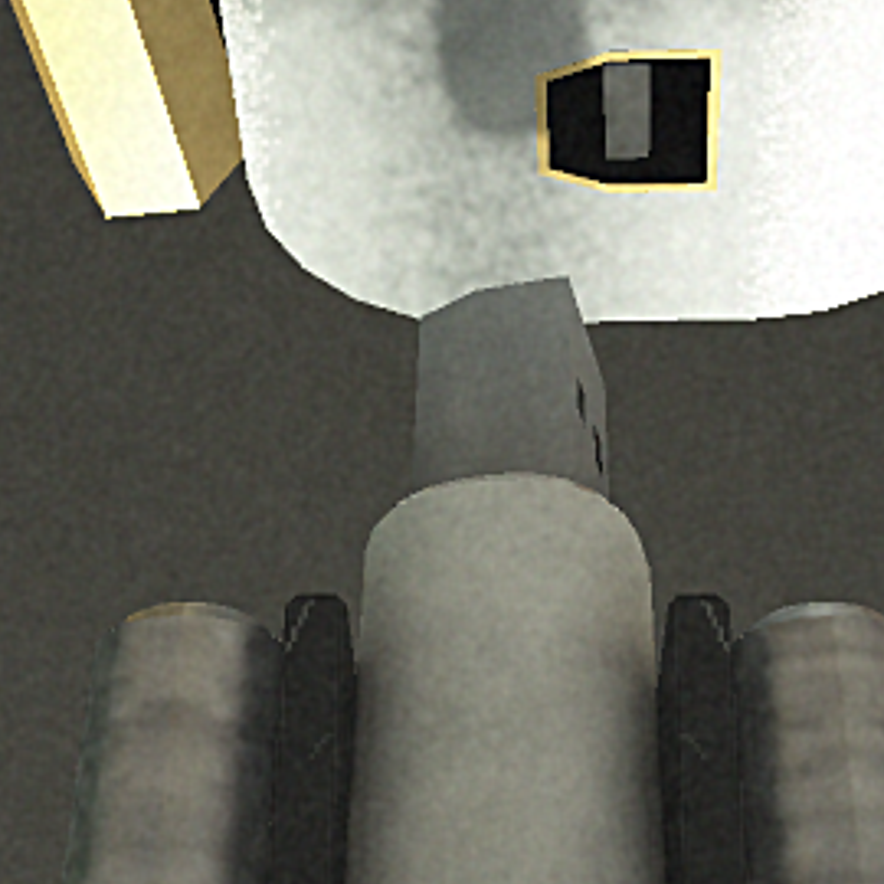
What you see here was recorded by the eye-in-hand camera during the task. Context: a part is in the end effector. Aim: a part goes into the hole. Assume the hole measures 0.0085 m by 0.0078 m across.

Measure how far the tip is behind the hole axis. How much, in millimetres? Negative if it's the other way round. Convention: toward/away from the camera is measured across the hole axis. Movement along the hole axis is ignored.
5.2
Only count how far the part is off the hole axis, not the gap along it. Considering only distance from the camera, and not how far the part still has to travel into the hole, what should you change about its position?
Move it closer to the camera
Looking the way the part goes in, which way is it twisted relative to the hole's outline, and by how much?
Counterclockwise, 12°
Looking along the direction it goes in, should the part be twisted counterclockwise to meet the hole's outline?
No.
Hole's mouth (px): (627, 123)
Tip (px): (510, 339)
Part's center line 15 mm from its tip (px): (509, 621)
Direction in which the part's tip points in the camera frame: [0.01, -0.62, 0.78]
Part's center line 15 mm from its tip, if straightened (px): (510, 622)
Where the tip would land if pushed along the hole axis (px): (511, 200)
